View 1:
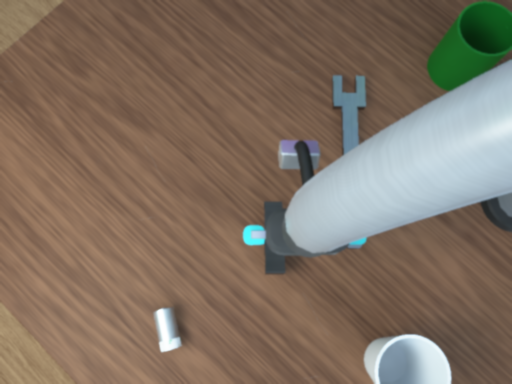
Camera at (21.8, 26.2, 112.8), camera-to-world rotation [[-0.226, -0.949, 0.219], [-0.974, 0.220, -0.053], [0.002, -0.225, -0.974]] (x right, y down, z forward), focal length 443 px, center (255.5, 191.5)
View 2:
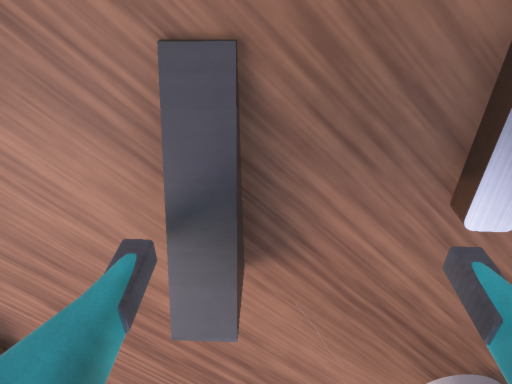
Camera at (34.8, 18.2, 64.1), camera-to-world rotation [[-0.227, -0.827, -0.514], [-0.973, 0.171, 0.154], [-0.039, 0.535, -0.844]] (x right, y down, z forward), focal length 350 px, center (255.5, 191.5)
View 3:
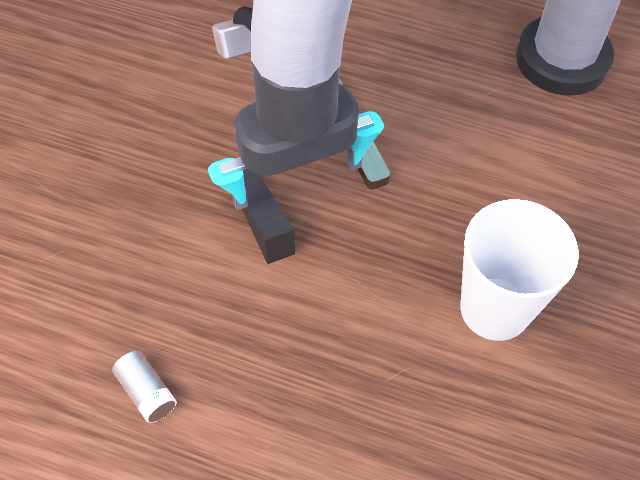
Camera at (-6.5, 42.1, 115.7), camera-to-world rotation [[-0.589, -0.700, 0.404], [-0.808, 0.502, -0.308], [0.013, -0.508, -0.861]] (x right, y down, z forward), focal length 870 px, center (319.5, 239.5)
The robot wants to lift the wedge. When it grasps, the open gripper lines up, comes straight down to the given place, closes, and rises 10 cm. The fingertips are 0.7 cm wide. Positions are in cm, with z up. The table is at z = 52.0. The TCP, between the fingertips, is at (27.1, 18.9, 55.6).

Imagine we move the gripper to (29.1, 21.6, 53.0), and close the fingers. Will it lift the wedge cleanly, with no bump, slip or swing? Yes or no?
Yes

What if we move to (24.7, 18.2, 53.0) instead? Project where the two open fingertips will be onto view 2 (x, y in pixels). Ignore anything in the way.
(211, 247) and (433, 252)

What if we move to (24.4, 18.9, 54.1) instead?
(191, 275) and (425, 281)

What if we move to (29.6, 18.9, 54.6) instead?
(135, 170) and (435, 175)

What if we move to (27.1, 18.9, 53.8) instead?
(169, 217) and (423, 222)

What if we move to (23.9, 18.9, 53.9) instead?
(196, 279) and (423, 285)

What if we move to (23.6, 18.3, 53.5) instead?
(215, 275) and (435, 281)
